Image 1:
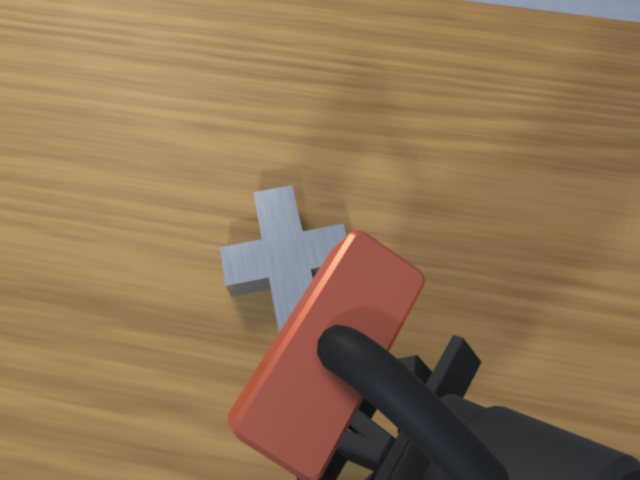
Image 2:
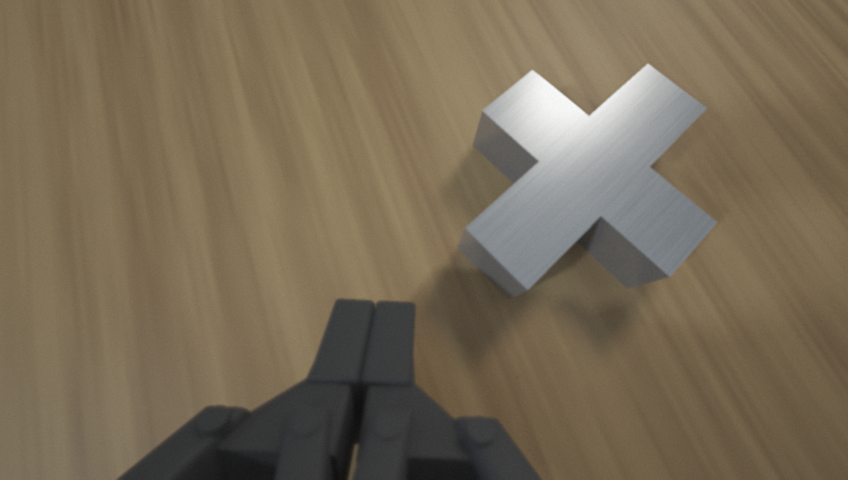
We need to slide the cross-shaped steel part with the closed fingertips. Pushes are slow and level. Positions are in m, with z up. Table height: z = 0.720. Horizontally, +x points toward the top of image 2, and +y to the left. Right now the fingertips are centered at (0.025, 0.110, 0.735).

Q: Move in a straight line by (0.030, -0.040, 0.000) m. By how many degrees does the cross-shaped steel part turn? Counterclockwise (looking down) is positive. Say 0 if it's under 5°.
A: 0

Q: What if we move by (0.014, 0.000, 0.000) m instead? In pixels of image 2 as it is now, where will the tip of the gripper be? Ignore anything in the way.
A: (378, 277)

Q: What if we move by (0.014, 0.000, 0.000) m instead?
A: (378, 279)

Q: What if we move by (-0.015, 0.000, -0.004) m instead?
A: (375, 393)
